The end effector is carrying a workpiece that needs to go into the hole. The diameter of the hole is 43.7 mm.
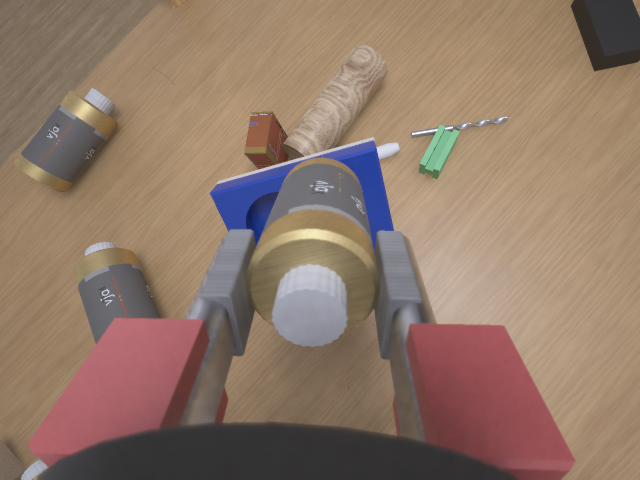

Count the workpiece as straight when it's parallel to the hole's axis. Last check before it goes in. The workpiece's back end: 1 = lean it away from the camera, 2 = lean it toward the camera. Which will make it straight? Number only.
1
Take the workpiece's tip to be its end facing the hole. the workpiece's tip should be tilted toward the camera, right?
yes
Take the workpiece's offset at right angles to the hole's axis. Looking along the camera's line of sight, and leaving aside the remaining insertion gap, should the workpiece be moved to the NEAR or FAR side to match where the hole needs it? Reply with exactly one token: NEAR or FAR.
FAR
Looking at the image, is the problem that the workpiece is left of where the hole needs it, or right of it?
It's right of it.
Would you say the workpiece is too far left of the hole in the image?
No
